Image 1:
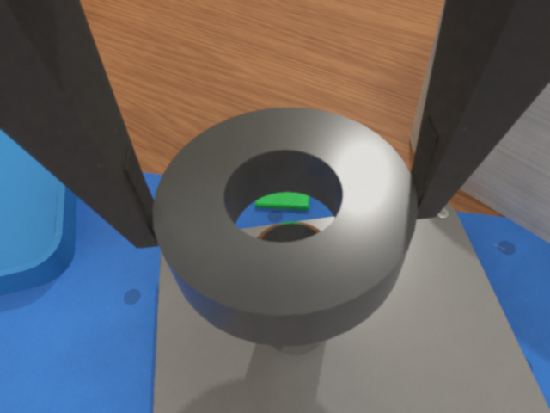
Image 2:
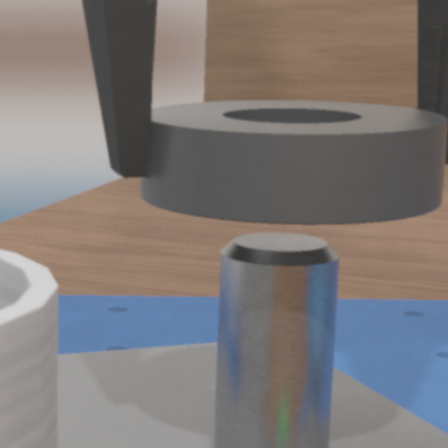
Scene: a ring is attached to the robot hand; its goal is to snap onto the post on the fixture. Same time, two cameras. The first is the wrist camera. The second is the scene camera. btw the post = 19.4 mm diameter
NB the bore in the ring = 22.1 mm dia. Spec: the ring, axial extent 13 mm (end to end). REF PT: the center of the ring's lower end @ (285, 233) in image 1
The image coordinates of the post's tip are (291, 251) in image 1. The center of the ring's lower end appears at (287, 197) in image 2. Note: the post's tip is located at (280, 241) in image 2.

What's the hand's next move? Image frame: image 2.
It's lined up and straight, so slide it straight on.
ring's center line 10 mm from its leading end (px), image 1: (283, 203)
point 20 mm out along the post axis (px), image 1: (288, 194)
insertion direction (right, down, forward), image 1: [0.06, 0.61, 0.79]
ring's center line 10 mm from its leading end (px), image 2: (290, 136)
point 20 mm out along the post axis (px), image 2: (285, 119)
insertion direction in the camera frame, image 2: [0.00, 0.97, 0.24]
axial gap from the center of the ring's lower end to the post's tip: 7.3 mm
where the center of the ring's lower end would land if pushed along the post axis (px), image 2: (285, 241)
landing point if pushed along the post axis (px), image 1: (287, 251)
